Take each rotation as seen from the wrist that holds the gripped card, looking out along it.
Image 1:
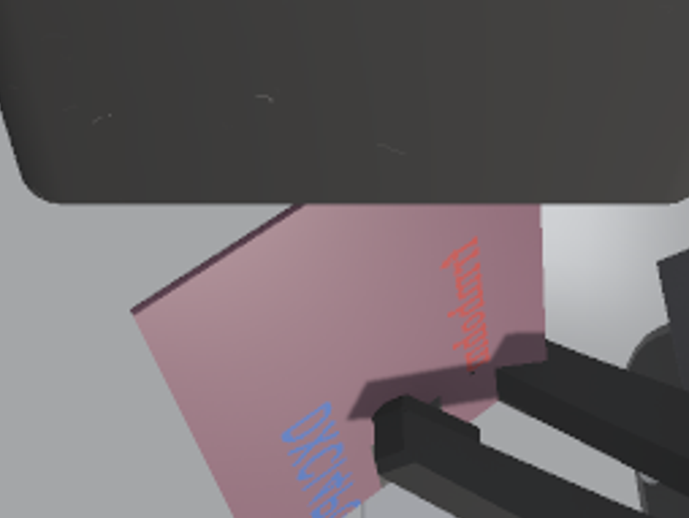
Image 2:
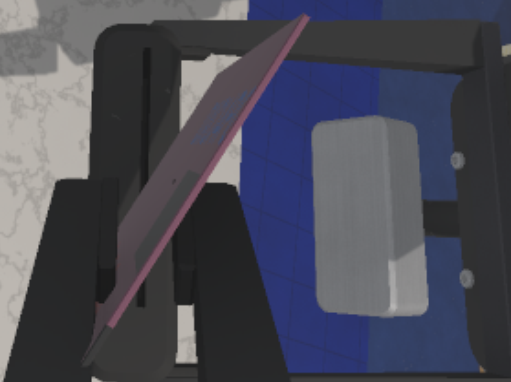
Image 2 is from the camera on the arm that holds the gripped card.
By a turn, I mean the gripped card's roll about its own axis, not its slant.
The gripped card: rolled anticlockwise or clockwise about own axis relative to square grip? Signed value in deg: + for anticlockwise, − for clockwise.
-32
